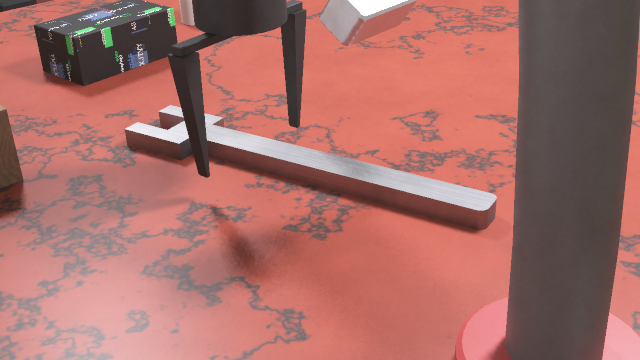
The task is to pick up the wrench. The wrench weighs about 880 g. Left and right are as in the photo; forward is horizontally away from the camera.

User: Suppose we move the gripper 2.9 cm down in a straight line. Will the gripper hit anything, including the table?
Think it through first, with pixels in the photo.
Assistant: Path of the gripper's tip: (252, 149) to (255, 185)
Height above the table: 1.6 cm to -1.3 cm
After 1.6 cm, a finger hits the table at (202, 195).
Answer: Yes.
